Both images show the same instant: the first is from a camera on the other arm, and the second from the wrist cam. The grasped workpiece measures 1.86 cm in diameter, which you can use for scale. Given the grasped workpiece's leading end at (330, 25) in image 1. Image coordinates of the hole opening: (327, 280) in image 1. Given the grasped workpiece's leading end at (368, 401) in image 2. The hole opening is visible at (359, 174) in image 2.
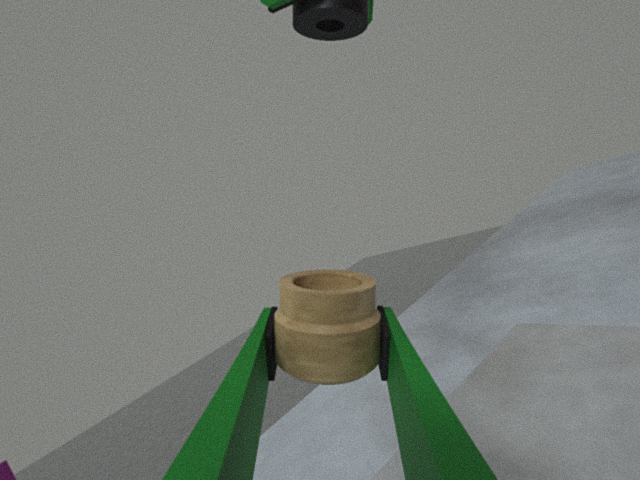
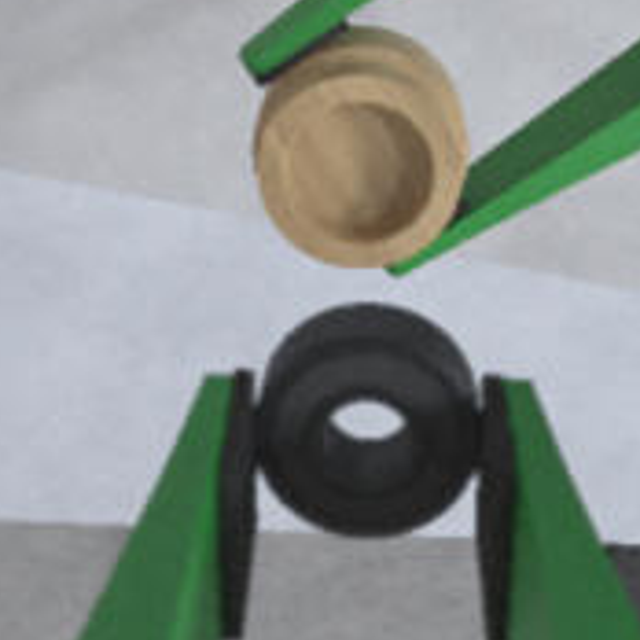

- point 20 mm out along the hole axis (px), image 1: (327, 208)
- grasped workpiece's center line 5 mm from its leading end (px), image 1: (330, 4)
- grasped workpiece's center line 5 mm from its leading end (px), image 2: (367, 431)
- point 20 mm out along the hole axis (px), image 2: (357, 229)
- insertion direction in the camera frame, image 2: [0.02, -0.31, 0.95]
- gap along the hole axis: 65.3 mm
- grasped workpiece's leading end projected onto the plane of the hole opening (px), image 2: (372, 161)
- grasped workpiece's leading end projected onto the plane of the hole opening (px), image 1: (329, 282)
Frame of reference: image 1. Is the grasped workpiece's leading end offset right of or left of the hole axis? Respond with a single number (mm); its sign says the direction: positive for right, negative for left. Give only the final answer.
0.6
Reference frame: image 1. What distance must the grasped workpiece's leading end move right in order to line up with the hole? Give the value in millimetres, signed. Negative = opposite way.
-0.6
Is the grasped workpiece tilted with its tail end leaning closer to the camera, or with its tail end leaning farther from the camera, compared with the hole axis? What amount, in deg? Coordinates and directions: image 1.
farther, 1 degree
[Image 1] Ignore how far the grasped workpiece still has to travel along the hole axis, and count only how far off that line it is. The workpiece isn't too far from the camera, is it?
No, it isn't.
